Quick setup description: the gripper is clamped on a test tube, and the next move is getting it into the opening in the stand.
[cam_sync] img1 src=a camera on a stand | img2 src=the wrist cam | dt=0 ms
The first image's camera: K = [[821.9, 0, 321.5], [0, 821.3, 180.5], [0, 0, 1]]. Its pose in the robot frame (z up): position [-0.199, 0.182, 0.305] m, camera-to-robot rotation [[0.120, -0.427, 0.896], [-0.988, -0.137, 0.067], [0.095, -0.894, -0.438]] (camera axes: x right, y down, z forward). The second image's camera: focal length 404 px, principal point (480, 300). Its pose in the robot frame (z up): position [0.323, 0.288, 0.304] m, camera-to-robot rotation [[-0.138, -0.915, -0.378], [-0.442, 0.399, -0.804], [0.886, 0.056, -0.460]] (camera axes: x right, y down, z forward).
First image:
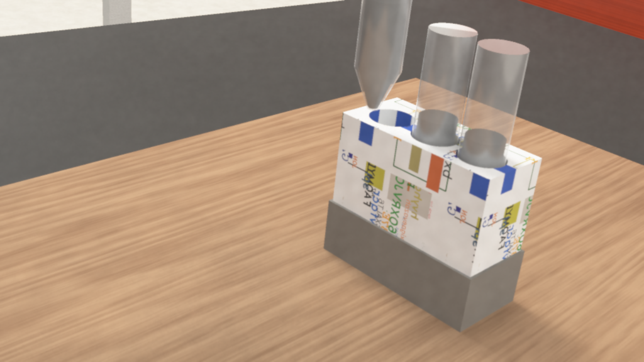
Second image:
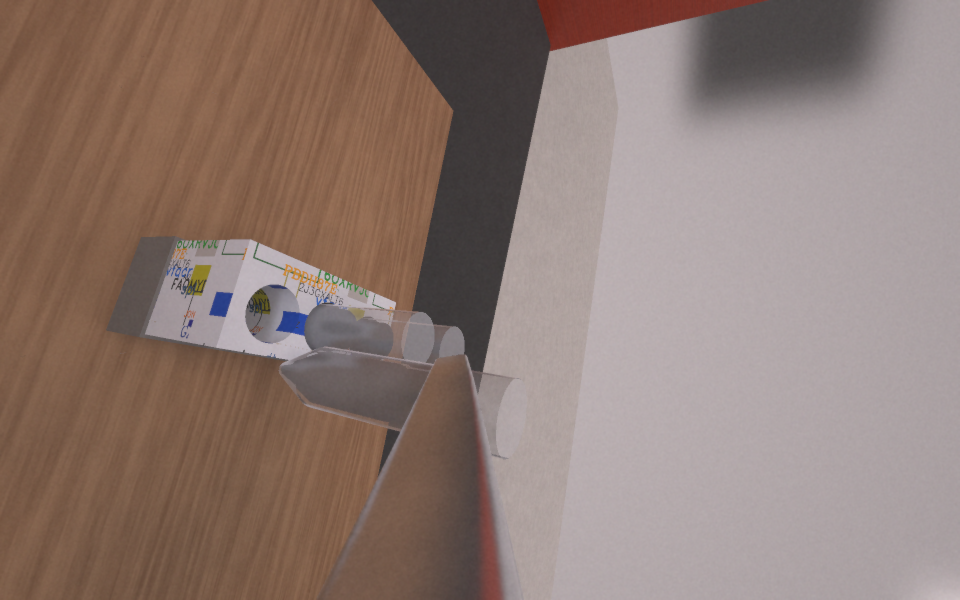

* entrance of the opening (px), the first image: (392, 117)
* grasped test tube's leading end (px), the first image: (372, 108)
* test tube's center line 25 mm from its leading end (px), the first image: (378, 66)
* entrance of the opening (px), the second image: (274, 313)
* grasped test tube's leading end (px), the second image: (285, 369)
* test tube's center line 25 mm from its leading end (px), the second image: (324, 377)
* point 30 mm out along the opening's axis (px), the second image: (318, 318)
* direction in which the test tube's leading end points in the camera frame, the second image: [-0.89, -0.07, 0.45]
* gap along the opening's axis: 12.2 mm
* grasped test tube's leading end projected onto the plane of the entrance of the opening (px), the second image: (267, 365)
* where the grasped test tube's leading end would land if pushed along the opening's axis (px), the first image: (370, 128)
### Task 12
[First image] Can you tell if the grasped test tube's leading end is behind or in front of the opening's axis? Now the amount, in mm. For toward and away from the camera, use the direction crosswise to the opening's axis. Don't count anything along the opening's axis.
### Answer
in front, 21.5 mm
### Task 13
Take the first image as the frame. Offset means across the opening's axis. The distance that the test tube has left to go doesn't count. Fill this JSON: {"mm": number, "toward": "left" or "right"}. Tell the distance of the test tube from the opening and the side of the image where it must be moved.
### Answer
{"mm": 11.9, "toward": "right"}
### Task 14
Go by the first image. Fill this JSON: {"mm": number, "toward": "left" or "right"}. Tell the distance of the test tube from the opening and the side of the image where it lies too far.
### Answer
{"mm": 11.9, "toward": "left"}
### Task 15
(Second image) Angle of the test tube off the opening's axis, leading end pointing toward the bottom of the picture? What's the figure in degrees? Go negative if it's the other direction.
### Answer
-0.5
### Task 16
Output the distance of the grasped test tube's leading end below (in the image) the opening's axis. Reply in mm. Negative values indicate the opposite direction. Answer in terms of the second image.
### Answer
24.4
